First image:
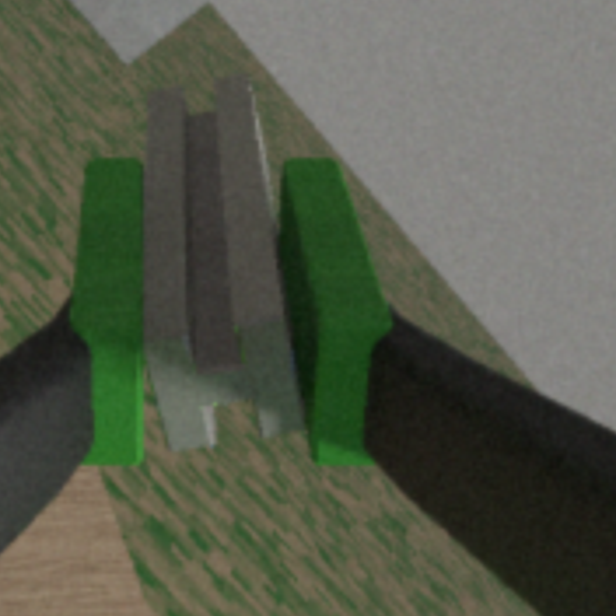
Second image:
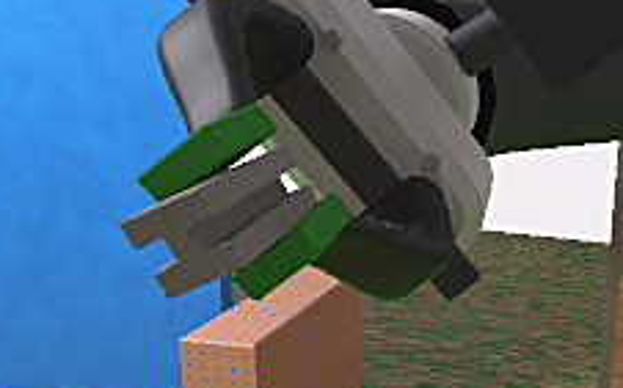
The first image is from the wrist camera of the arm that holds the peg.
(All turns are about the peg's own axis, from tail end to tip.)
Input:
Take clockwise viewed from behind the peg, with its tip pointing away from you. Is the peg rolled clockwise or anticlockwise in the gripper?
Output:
Anticlockwise
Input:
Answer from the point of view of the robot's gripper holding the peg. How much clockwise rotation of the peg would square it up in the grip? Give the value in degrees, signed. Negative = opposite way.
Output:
13
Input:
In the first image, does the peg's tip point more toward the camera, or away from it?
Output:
Away
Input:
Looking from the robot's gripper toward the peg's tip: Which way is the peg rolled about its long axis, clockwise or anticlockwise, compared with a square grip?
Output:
Anticlockwise
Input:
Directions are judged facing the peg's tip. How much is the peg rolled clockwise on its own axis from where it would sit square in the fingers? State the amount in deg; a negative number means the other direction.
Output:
13
